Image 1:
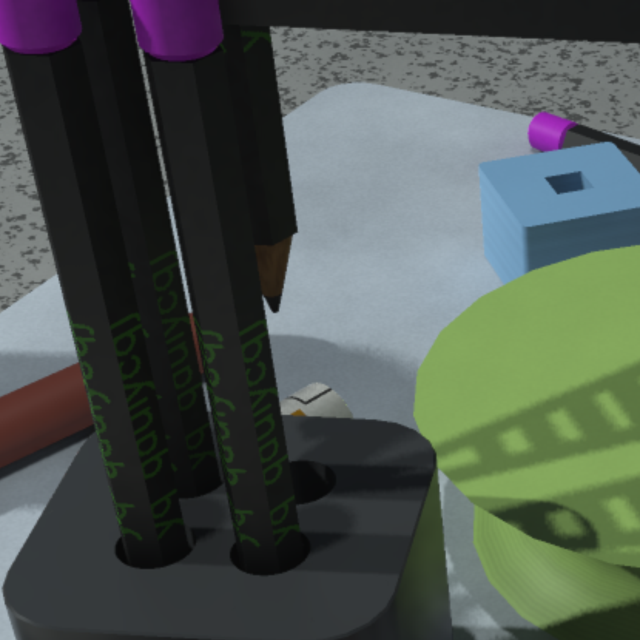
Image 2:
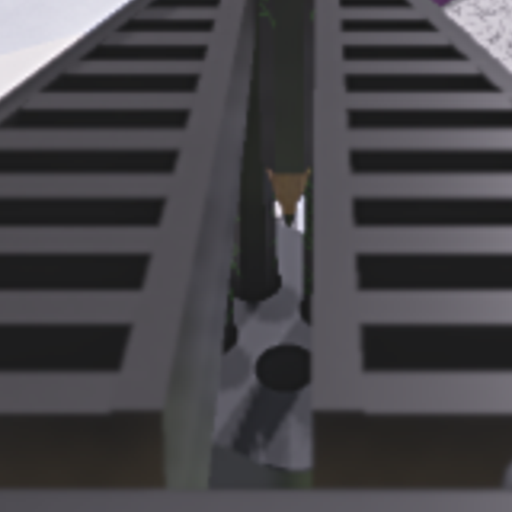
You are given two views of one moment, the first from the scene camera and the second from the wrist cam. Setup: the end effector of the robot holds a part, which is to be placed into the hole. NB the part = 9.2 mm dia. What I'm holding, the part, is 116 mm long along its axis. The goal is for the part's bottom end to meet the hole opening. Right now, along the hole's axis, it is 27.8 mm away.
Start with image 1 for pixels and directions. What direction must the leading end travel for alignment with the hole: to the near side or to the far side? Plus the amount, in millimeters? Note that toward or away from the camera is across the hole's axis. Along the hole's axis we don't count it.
near side, 0.7 mm
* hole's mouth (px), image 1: [298, 482]
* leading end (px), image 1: [275, 311]
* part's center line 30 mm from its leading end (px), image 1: [242, 98]
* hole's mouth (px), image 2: [286, 367]
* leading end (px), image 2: [288, 225]
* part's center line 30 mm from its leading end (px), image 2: [288, 58]
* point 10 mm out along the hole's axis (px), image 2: [285, 316]
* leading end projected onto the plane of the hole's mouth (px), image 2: [289, 370]
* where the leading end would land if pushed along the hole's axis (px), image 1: [301, 479]

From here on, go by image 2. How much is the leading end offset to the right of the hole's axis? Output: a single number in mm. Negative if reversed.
0.5

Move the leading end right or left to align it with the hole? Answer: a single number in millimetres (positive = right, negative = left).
-0.5
